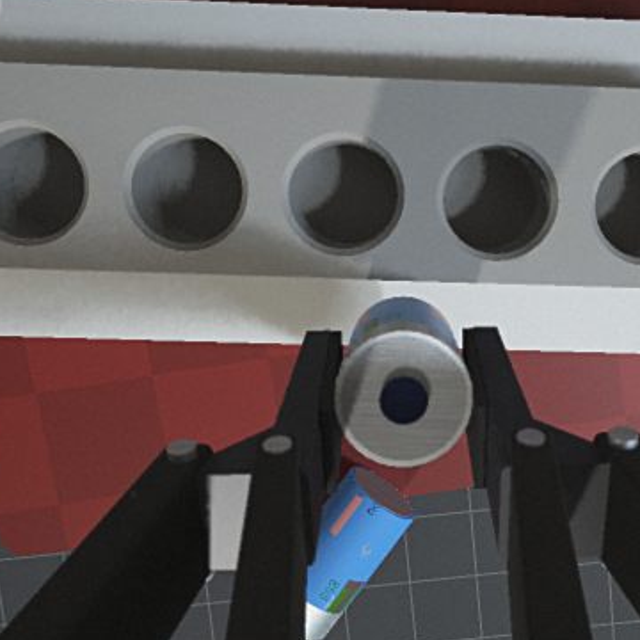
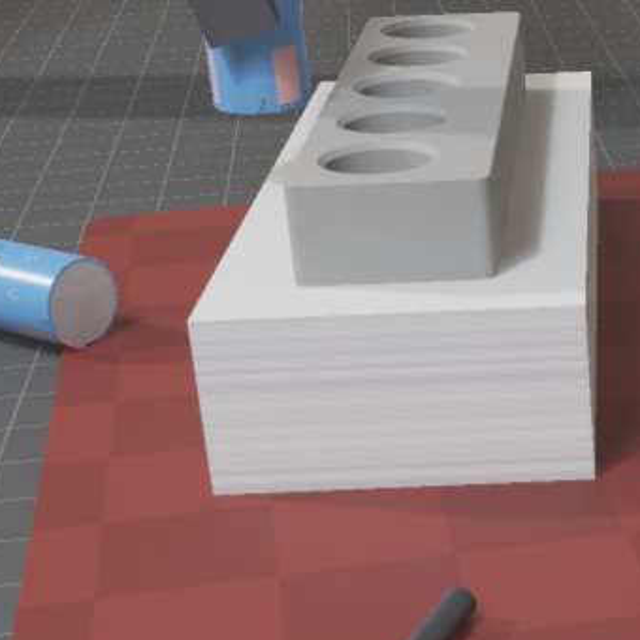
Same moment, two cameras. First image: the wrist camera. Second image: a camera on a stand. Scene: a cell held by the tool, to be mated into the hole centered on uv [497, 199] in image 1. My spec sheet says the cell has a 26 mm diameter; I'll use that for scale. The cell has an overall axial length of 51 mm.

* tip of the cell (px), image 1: x=402, y=348
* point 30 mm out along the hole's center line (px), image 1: x=515, y=200
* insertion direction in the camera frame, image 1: [-0.04, -0.11, 0.99]
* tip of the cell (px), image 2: x=263, y=103
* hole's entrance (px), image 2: x=393, y=118
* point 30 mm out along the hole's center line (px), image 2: x=382, y=1
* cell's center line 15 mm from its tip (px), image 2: x=256, y=47
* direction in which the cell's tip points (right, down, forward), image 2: [0.03, 0.90, 0.44]
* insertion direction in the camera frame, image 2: [0.03, 0.90, 0.44]
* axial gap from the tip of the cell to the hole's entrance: 0.2 mm
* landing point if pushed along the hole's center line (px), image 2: x=263, y=103
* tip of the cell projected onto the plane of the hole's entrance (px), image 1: x=402, y=348
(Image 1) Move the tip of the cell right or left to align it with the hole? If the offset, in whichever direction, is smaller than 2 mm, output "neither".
right
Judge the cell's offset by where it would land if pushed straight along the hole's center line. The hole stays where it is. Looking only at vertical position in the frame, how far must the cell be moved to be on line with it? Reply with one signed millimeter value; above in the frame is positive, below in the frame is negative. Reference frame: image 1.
+36.5 mm
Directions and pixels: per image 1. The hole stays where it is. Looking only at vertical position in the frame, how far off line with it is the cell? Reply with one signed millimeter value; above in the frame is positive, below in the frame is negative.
-36.5 mm
